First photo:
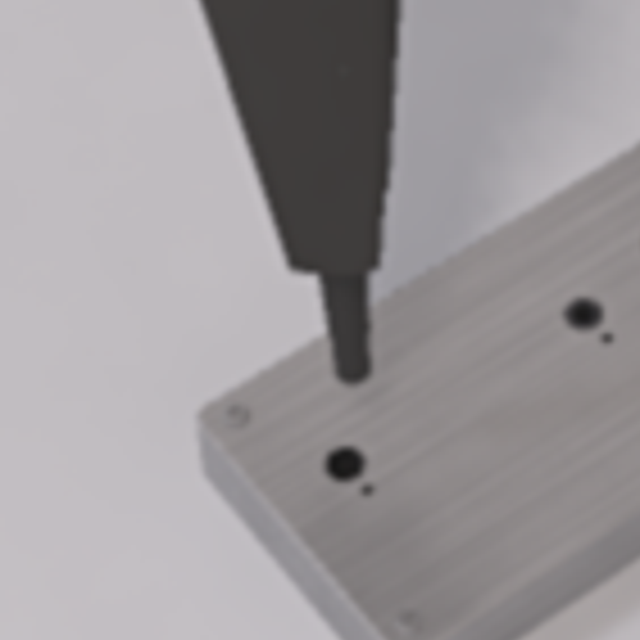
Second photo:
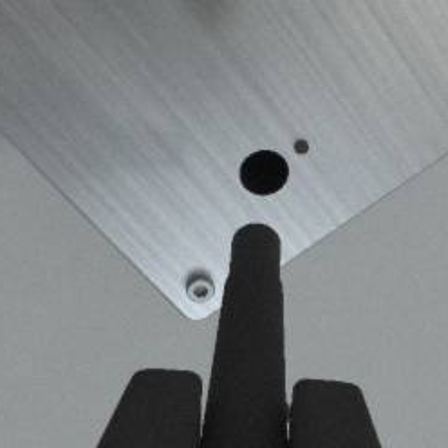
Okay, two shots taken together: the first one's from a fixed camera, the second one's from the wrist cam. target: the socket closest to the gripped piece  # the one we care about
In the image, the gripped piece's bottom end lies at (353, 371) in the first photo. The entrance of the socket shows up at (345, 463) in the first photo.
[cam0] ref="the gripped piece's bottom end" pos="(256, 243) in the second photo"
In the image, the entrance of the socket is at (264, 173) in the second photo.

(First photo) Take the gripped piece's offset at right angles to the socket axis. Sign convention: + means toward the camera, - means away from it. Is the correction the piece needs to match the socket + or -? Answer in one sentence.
The correction is +.
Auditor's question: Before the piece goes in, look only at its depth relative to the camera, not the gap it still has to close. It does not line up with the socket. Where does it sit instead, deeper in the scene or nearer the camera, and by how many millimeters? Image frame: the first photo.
Deeper in the scene, 3 mm
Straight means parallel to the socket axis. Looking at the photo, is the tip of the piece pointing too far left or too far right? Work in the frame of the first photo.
It's pointing too far right.
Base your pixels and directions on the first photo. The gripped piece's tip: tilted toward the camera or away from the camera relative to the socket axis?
Toward
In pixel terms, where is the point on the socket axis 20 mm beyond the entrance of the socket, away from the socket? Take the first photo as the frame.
(340, 393)
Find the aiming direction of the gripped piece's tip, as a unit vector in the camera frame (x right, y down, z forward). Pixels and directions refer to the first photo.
[0.00, 0.78, 0.62]
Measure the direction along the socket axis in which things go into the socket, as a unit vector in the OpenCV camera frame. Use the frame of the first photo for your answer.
[-0.04, 0.69, 0.72]
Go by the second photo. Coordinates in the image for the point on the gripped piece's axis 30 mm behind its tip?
(246, 404)
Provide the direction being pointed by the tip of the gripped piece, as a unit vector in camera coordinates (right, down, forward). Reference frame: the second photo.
[0.00, -0.71, 0.70]
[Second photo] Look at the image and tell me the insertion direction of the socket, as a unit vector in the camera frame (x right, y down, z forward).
[-0.14, -0.68, 0.72]
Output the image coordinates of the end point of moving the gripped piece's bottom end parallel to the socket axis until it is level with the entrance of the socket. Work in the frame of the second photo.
(239, 160)
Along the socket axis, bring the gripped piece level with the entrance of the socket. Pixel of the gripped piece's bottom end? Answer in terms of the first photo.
(357, 446)
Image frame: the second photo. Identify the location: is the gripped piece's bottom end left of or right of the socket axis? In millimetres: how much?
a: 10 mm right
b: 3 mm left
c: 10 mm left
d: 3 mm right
b
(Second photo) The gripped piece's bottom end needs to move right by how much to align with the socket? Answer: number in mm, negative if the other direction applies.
3
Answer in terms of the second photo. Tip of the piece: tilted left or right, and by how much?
Right by 8°
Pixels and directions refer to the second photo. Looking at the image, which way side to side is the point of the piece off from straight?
Right
